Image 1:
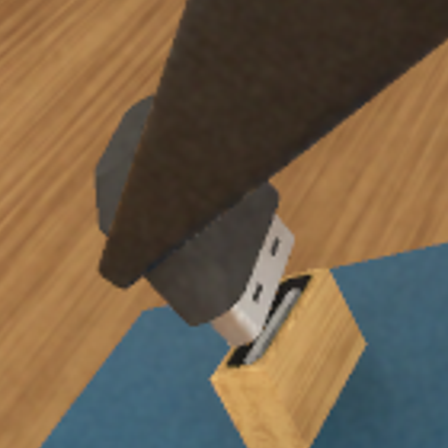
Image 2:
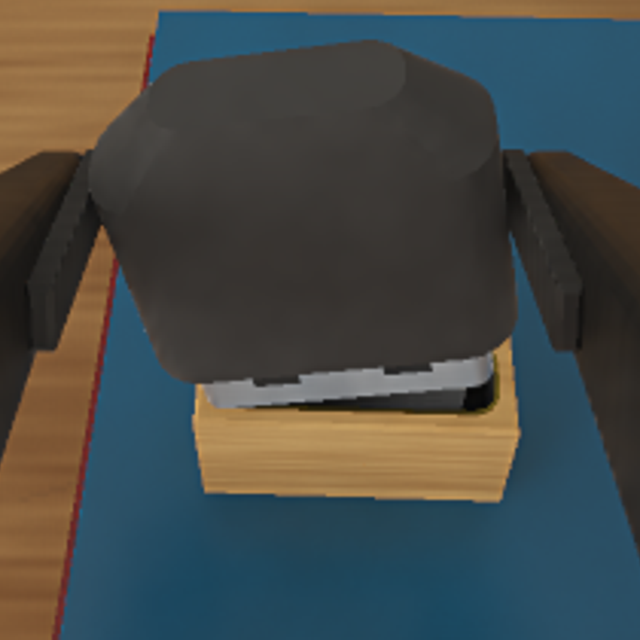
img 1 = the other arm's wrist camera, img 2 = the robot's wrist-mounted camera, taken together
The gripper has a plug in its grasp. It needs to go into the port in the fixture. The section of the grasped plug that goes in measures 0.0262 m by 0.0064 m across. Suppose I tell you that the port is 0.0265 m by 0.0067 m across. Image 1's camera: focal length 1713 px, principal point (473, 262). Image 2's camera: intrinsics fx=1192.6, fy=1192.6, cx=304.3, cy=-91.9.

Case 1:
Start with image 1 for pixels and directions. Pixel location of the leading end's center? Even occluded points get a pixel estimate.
(264, 290)

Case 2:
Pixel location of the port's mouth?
(270, 319)

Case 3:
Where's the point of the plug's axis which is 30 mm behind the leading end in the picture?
(149, 160)

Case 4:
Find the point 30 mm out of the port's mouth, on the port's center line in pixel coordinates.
(190, 166)

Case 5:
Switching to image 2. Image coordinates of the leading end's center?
(347, 367)

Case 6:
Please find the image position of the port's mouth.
(355, 372)

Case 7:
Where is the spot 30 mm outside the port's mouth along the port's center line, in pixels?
(364, 200)

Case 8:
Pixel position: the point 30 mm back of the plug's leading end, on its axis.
(288, 136)

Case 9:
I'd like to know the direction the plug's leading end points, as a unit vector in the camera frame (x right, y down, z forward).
[0.17, 0.81, 0.57]

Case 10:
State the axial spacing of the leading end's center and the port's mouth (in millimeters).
5.9 mm

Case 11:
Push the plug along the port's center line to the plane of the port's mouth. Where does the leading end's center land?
(346, 395)

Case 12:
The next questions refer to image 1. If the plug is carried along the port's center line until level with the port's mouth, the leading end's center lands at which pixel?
(279, 320)

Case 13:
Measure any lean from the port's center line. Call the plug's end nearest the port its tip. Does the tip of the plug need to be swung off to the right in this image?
No.

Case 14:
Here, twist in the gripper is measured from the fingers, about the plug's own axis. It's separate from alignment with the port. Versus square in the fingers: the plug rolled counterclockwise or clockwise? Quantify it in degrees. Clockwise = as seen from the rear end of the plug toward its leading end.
clockwise, 1°

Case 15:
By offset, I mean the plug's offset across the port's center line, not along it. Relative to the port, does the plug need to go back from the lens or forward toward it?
Back from the lens, 2.0 mm.

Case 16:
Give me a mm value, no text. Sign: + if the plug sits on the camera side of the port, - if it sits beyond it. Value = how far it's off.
2.0

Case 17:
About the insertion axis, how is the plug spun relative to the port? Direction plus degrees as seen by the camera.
CCW 2°

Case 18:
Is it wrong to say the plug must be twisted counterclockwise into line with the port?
Yes

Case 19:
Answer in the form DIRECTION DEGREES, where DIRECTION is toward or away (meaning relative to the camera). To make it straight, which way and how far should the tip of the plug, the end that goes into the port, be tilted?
toward 3

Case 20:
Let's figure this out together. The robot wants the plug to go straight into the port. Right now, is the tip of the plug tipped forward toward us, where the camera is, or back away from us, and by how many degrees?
Back away from us, 3 degrees.

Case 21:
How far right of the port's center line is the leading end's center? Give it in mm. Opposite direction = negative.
1.4

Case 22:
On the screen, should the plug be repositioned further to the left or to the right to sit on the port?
It should be repositioned further to the left.
